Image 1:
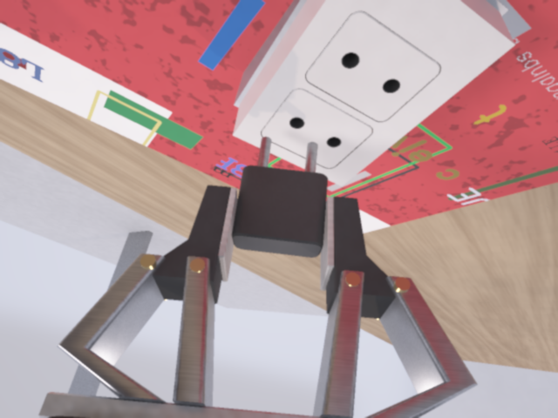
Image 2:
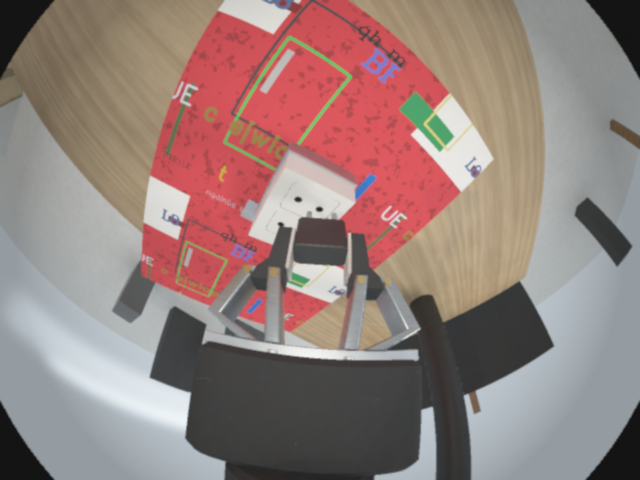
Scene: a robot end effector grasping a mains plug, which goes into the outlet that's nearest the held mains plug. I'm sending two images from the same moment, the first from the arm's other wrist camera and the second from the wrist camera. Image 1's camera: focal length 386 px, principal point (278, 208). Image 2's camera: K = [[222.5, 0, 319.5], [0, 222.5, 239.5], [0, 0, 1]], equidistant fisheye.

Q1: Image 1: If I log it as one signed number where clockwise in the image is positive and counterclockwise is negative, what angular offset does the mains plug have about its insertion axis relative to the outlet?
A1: -27.6°

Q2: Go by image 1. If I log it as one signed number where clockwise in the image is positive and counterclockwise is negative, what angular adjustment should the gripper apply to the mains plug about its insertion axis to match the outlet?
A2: 27.6°

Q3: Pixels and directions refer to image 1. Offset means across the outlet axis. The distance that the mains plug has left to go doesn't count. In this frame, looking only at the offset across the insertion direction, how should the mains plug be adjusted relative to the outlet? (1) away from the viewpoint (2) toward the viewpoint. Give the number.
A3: 1

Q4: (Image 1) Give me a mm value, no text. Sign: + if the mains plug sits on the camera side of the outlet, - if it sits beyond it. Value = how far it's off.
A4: 2

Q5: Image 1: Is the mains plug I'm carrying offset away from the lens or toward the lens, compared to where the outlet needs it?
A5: It's offset toward the lens.

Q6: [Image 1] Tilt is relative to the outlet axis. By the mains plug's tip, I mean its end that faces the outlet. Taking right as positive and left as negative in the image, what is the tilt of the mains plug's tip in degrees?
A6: 1.8°

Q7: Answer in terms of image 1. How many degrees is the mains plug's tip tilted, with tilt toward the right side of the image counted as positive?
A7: 1.8°

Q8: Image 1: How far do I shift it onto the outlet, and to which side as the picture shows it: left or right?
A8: 11 mm to the right

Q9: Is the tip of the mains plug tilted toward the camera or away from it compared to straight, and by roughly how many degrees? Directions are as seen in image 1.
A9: Toward the camera, 11.8°

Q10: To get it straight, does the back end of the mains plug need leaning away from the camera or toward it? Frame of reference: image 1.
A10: Toward the camera
